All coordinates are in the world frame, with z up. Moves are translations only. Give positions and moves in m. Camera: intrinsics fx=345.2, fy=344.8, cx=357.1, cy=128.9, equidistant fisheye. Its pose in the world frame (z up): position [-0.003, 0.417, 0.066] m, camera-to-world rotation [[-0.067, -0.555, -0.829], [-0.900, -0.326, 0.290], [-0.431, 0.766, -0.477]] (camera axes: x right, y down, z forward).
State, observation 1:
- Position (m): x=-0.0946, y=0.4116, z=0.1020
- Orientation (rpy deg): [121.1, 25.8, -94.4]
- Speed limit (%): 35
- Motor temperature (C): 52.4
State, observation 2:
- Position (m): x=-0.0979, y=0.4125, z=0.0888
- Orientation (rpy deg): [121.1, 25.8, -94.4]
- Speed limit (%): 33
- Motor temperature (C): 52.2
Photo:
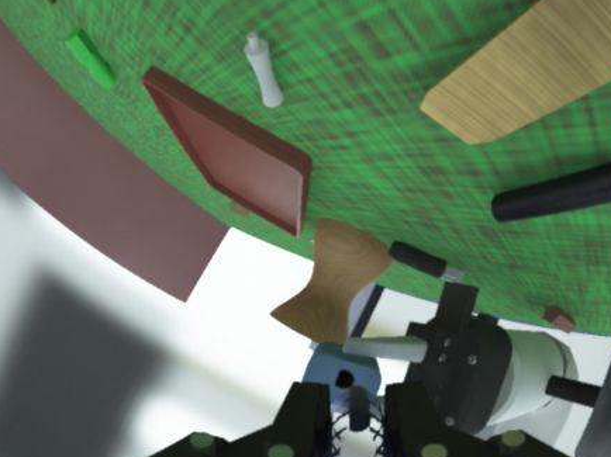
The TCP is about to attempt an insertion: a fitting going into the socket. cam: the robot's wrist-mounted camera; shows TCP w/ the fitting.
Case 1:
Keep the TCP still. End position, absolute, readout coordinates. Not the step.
x=-0.0979, y=0.4125, z=0.0888
